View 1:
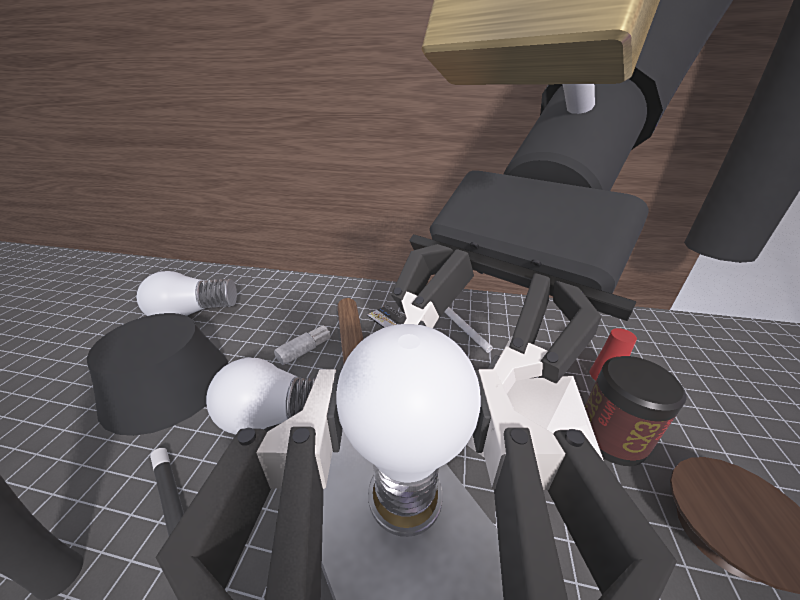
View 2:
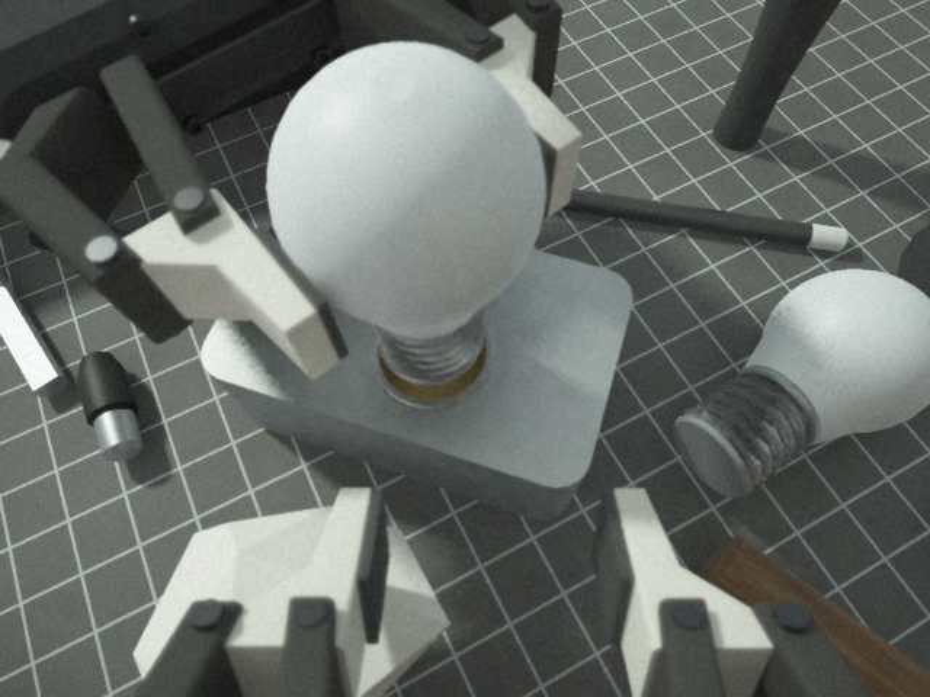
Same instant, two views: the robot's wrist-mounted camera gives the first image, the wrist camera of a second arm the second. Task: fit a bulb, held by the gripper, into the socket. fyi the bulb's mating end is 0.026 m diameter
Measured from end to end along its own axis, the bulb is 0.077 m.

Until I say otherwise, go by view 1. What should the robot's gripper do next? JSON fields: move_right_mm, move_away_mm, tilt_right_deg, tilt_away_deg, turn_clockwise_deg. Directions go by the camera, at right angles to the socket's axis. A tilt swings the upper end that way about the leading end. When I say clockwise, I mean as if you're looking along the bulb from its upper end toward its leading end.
{"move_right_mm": 0.0, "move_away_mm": 0.0, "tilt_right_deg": 0, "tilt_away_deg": 0, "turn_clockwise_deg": 0}
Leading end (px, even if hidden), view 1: (405, 484)
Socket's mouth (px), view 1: (405, 491)
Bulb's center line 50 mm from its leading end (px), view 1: (407, 404)
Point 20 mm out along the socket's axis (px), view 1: (405, 464)
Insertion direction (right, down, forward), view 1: [0.01, 0.84, 0.55]
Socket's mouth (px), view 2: (432, 349)
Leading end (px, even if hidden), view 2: (430, 339)
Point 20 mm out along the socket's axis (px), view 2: (426, 310)
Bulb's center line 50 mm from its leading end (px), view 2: (411, 210)
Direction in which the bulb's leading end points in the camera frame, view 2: [0.02, 0.44, 0.90]
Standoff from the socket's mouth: 6 mm
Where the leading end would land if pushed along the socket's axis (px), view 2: (432, 349)
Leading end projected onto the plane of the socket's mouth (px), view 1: (405, 491)
